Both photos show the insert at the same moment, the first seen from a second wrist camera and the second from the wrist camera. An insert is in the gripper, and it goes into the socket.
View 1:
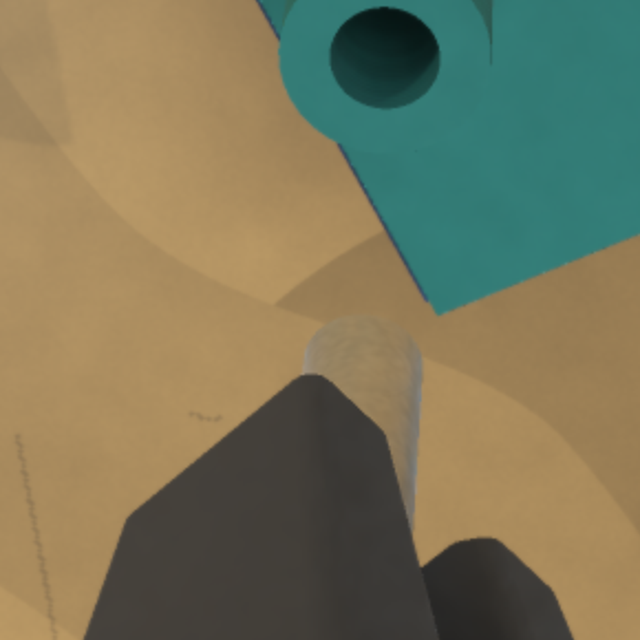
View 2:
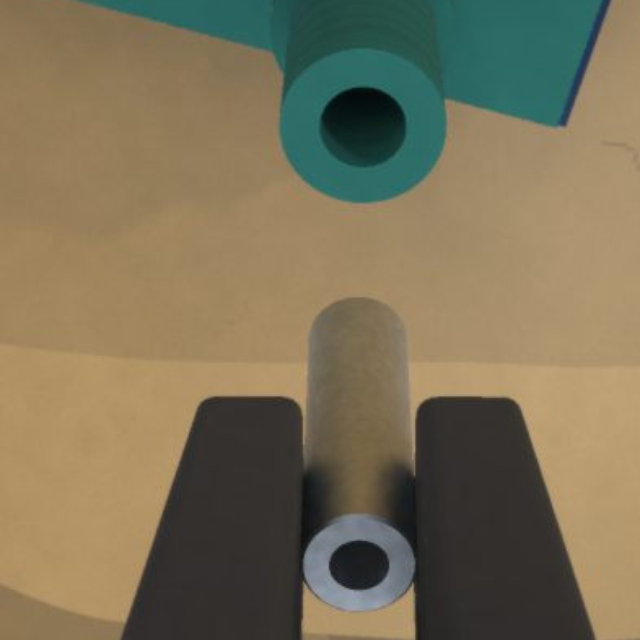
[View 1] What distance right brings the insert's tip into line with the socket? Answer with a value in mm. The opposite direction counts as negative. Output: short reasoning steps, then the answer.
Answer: Tip at [363, 365], socket at [384, 58]
Gap along the axis ≈ 42.3 mm
Pushed straight in, it lands at [389, 61]
Its miss has a component of 4.7 px right
Scale that way ≈ 13.36 px/mm
Offset = 4.7 / 13.36 = 0.4 mm
=> -0.4

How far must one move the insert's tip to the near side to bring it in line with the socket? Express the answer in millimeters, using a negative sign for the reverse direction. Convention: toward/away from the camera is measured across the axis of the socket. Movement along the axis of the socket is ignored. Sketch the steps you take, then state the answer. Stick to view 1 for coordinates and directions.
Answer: View 1: tip at [363, 365], socket at [384, 58]
View 2: tip at [357, 340], socket at [363, 127]
Let g be the gap along the axis, d the offset away from view 1's camera, and s the offset to the right in view 1
s ≈ 0.4 mm
In view 1 it looks 18.8 mm out along the axis: 0.44 g + 0.9 d = 18.8
In view 2 it looks 16.2 mm out along the axis: 0.38 g - 0.68 d + 0.63 s = 16.2
Solving: g = 42.3 mm, d = 0.2 mm
=> +0.2

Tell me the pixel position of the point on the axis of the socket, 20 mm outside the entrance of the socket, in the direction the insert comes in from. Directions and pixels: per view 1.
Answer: [373, 188]

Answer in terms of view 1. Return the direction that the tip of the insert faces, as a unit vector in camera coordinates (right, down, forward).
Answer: [0.04, -0.60, 0.80]

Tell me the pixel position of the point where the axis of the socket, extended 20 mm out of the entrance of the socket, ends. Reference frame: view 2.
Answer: [363, 215]

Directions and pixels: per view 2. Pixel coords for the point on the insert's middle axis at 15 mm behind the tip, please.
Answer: [358, 444]

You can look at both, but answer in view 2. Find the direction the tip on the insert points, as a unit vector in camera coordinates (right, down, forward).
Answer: [-0.02, -0.43, 0.90]

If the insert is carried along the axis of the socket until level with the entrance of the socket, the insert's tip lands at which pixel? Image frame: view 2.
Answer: [358, 128]

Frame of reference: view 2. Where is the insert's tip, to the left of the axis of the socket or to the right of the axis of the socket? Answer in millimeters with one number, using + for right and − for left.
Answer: -0.4
